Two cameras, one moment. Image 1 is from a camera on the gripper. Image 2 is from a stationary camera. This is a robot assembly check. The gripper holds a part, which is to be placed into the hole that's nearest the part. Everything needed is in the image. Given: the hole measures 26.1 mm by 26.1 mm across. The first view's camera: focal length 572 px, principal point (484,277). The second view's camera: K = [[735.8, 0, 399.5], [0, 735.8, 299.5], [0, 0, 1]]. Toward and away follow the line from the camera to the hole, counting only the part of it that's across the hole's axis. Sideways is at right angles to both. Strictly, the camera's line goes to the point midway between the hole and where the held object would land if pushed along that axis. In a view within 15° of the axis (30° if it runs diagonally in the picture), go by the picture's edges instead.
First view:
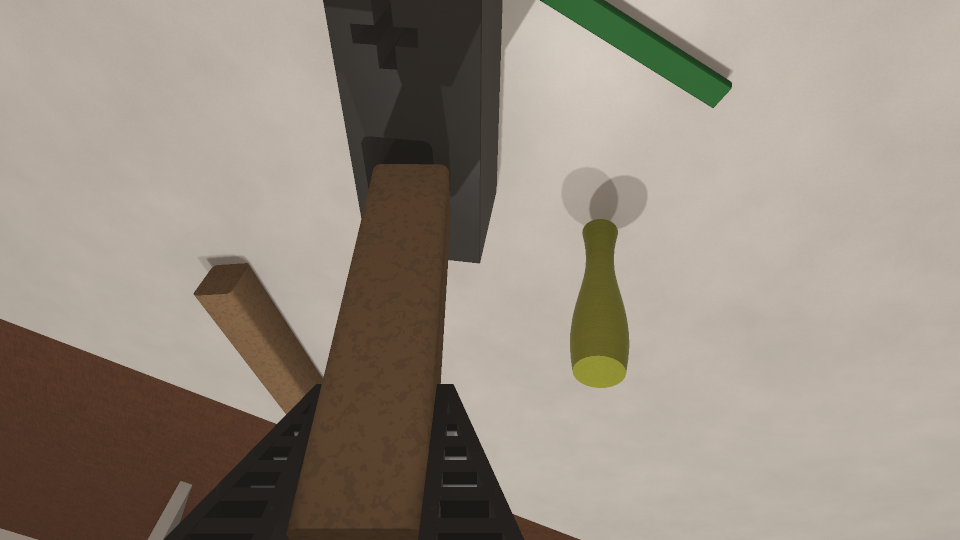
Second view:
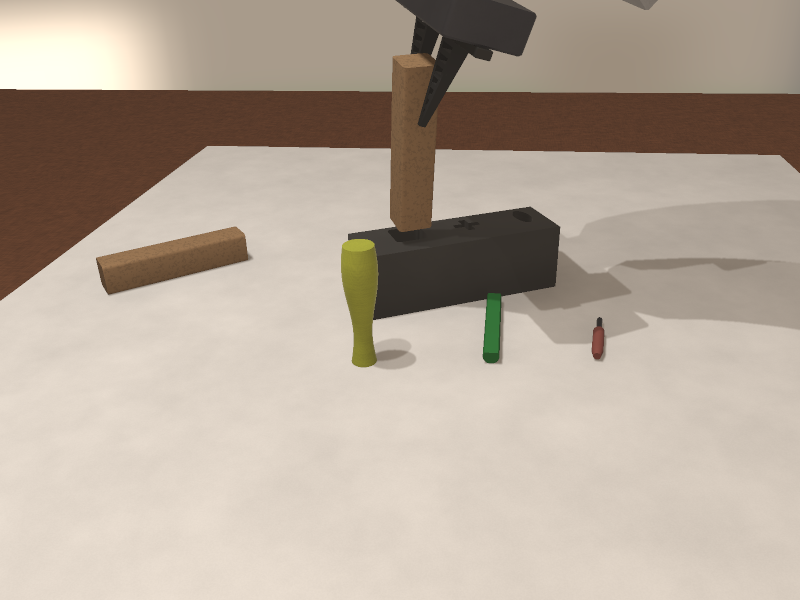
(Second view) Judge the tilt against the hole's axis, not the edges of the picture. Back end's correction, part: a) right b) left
b

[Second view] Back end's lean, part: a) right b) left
a

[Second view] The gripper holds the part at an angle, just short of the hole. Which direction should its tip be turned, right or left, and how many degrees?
Right, 3 degrees

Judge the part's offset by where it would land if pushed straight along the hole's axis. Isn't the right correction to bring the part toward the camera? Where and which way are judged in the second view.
No

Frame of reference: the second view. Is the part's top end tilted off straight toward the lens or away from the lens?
Toward the lens, 8 degrees.

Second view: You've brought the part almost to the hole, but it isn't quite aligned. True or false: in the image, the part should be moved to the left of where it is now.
True

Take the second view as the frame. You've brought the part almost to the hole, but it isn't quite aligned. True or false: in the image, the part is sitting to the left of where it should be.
False
